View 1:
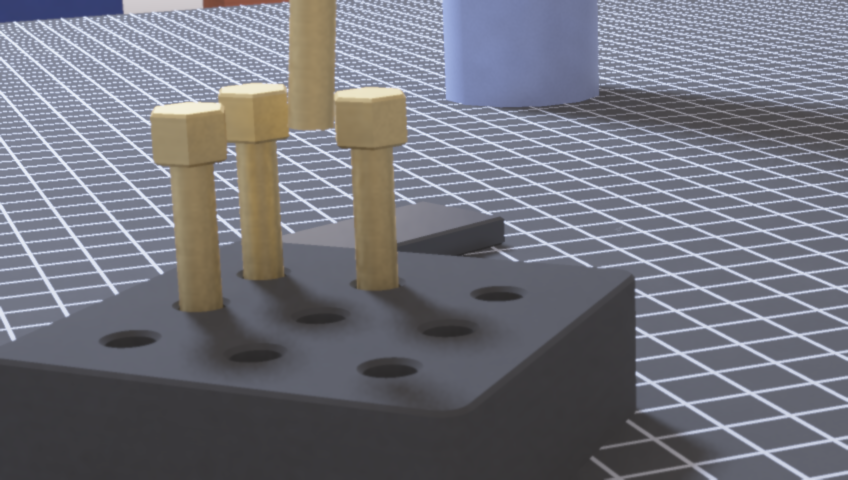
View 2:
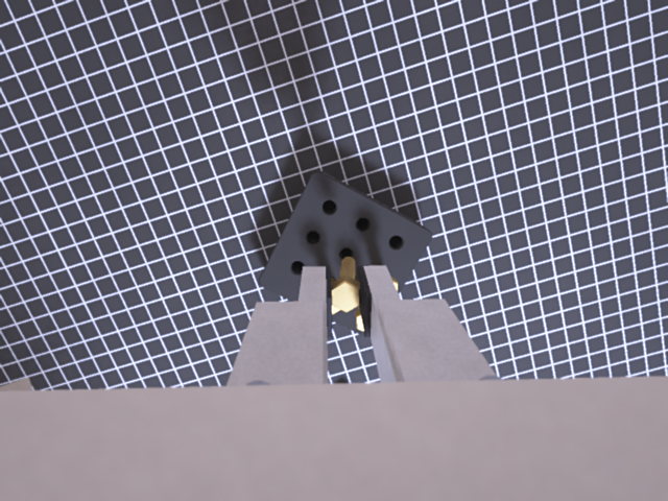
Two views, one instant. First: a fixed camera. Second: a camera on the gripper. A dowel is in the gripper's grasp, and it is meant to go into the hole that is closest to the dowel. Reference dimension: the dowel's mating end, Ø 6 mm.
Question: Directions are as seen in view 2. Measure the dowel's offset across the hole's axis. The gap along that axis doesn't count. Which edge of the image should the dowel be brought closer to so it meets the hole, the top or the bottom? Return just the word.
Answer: bottom

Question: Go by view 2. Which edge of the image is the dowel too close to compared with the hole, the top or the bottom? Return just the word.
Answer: top

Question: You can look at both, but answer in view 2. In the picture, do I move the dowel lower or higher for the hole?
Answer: Move it lower in the picture.

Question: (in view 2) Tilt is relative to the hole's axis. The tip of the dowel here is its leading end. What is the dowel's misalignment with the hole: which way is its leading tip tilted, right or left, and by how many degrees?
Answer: Right, 4 degrees

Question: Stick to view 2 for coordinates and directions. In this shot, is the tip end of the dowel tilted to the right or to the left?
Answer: It's tilted to the right.
